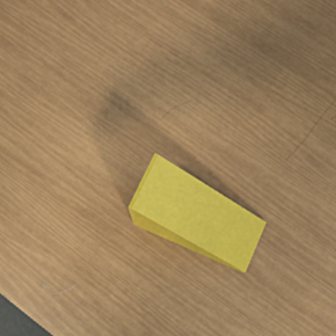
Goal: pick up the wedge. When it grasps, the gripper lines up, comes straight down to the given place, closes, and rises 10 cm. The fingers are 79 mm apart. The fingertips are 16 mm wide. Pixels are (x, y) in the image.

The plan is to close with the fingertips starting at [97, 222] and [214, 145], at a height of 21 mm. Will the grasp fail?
Yes.
